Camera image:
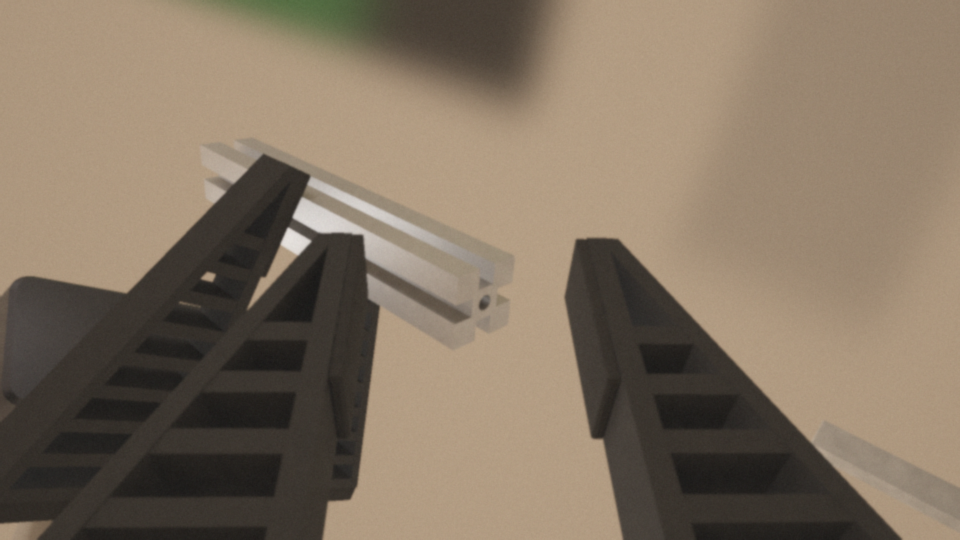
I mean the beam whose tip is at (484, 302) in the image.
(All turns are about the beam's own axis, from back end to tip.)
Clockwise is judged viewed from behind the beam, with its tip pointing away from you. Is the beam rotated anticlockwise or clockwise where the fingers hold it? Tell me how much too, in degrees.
Clockwise, 30.4°
